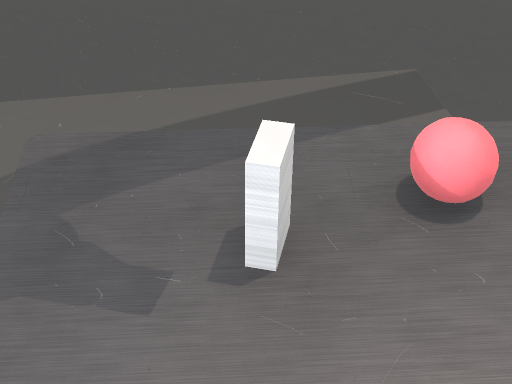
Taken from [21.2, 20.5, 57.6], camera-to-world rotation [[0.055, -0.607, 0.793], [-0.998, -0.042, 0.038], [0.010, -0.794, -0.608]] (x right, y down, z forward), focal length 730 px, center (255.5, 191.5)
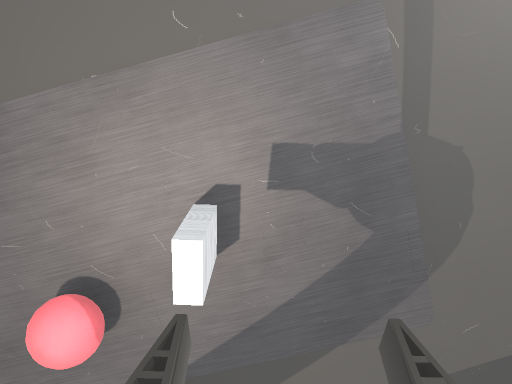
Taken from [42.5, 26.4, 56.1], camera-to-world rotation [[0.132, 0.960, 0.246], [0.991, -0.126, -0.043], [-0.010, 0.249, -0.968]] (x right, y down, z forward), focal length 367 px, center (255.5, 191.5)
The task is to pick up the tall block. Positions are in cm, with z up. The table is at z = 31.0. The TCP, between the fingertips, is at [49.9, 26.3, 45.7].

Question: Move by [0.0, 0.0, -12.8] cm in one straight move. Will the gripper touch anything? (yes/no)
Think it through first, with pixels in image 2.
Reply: Path of the gripper's tip: [286, 331] to [272, 212]
Height above the table: 14.7 cm to 1.9 cm
After 8.9 cm, a finger hits the tall block at [202, 261].
Answer: yes
